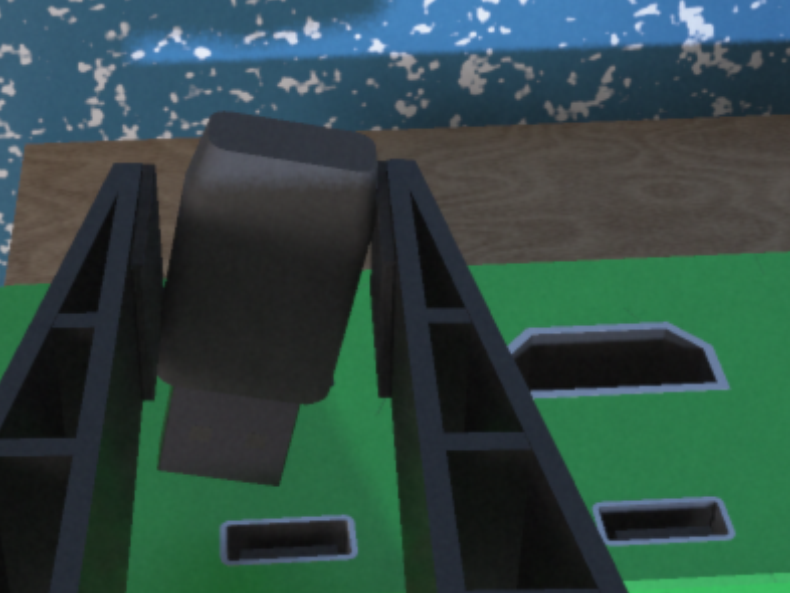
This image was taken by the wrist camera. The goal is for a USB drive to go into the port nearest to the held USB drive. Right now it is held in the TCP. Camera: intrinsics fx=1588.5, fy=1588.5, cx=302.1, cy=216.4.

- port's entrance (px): [288, 540]
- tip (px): [218, 464]
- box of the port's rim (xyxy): [225, 519, 352, 561]
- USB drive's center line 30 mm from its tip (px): [276, 215]
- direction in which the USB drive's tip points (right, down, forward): [-0.20, 0.81, 0.56]
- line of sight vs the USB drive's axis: 47°
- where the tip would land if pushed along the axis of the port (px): [221, 517]

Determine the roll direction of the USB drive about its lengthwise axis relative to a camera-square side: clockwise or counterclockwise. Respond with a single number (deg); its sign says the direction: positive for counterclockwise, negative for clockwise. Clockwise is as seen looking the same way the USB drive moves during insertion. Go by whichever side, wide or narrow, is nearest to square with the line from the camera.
7

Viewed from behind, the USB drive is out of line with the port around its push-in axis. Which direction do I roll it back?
Counterclockwise

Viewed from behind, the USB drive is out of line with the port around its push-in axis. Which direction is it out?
Clockwise

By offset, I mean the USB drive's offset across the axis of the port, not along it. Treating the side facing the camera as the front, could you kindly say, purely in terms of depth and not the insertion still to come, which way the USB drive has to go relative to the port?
Toward the front

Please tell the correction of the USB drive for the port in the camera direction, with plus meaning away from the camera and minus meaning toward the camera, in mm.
-3.4 mm

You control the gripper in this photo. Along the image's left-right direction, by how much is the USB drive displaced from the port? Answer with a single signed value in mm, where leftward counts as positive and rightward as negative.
+6.6 mm
